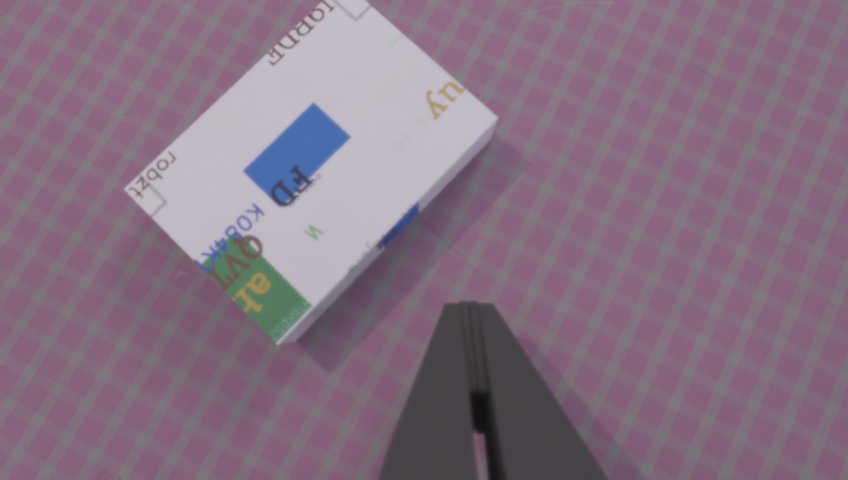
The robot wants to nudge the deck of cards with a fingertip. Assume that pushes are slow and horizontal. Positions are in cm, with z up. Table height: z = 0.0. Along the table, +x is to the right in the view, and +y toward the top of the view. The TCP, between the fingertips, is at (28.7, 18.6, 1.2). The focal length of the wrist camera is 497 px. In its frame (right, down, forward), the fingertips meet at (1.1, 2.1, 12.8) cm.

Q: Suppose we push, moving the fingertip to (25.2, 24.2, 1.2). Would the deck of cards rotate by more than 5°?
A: Yes.

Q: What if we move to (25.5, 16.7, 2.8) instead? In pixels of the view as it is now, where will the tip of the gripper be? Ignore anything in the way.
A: (325, 406)

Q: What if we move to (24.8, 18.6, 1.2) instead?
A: (315, 321)
